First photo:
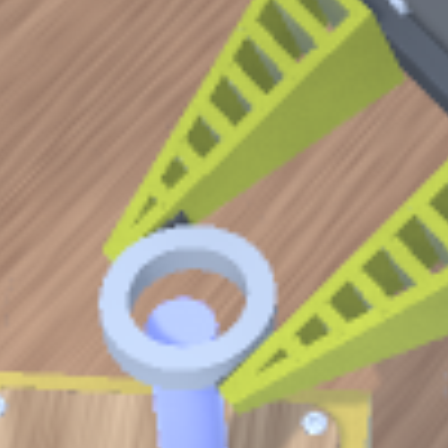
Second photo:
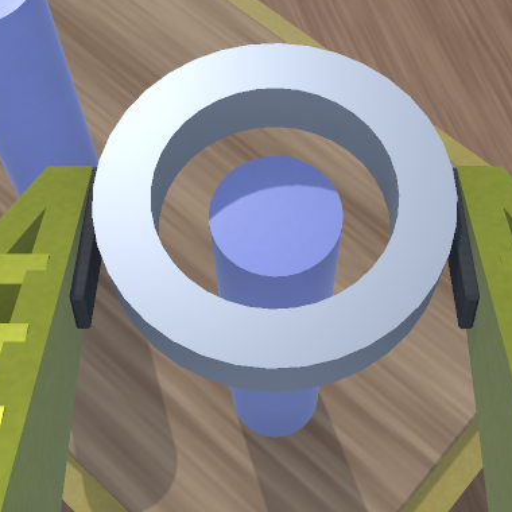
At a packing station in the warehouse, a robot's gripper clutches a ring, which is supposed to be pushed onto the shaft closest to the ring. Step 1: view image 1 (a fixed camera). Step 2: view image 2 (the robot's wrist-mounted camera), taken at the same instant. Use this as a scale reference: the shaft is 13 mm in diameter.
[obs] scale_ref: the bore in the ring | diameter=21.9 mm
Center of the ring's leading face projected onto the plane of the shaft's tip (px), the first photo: [190, 322]
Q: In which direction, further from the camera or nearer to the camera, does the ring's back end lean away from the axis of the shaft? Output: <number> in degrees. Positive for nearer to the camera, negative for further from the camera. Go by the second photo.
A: 0
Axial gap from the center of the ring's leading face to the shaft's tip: 0.0015 m
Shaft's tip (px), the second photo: [275, 214]
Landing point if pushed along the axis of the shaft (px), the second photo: [274, 233]
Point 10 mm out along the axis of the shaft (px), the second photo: [276, 164]
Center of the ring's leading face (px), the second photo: [274, 226]
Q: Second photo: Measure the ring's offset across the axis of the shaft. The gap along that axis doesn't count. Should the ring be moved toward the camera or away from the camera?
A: away from the camera
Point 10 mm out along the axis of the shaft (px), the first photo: [177, 296]
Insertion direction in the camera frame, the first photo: [-0.06, 0.70, 0.71]
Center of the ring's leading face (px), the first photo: [190, 317]
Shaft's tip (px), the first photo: [181, 327]
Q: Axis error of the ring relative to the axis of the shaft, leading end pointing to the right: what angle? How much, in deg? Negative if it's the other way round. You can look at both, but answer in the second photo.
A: 0
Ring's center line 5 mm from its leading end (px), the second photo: [274, 202]
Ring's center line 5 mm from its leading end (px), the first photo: [188, 302]
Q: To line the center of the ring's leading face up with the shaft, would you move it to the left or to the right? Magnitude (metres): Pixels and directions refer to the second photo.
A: 0.0001 m right
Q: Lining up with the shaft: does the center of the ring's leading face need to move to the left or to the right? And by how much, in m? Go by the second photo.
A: 0.0001 m right
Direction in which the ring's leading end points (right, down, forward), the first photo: [-0.06, 0.70, 0.71]
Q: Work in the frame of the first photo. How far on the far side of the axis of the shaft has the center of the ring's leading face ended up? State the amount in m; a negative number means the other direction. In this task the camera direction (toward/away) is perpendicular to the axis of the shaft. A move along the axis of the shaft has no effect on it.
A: 0.0008
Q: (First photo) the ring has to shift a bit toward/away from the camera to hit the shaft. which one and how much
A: toward, 0.8 mm
